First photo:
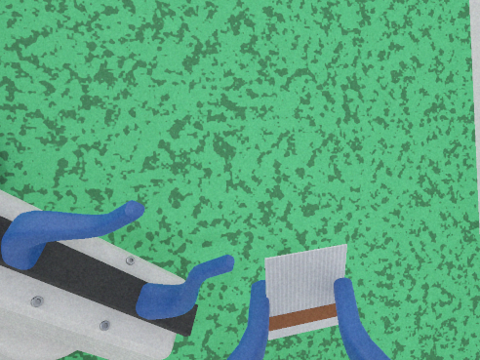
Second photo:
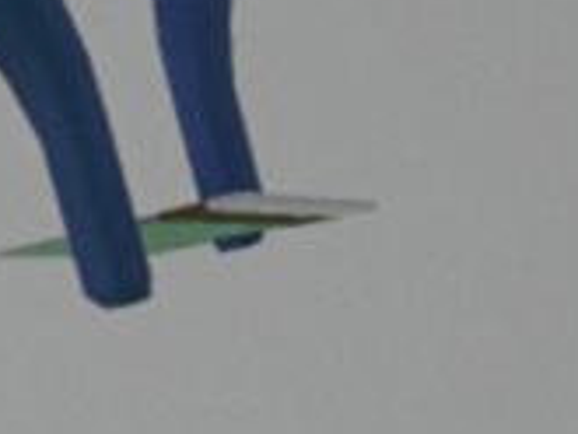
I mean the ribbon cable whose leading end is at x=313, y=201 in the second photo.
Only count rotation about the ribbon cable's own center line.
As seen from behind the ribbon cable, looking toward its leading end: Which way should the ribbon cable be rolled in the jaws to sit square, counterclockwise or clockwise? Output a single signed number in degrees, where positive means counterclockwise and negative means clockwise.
-15.3

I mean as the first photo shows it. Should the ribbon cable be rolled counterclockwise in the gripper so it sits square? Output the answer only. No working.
No

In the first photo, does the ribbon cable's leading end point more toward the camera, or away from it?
Away

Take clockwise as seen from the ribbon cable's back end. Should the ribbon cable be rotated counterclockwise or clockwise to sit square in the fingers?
Clockwise

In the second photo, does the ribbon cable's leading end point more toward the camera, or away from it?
Toward
